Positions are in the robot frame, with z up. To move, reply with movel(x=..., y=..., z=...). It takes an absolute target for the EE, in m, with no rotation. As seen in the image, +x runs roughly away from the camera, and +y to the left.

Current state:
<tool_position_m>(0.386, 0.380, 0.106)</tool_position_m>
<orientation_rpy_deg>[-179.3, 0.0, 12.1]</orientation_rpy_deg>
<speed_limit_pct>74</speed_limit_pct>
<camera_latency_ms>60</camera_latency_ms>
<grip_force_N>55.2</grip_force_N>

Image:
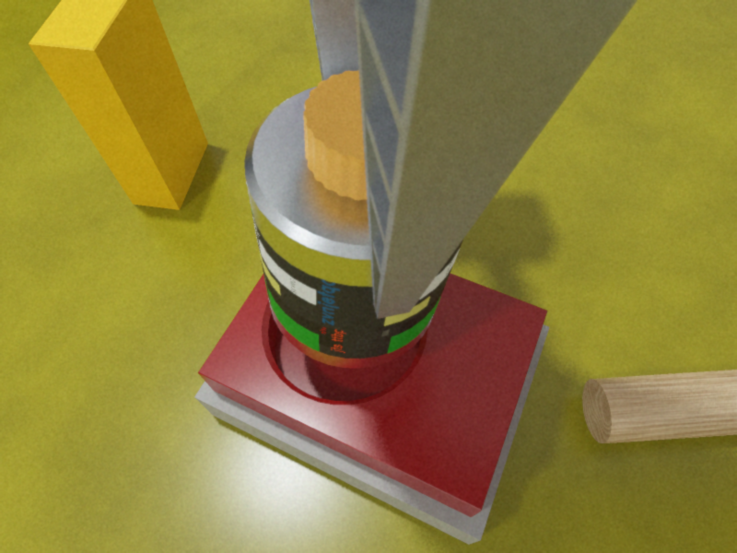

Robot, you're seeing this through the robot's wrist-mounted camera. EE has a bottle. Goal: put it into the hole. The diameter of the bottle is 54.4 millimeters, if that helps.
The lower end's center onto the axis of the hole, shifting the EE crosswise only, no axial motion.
movel(x=0.384, y=0.384, z=0.106)
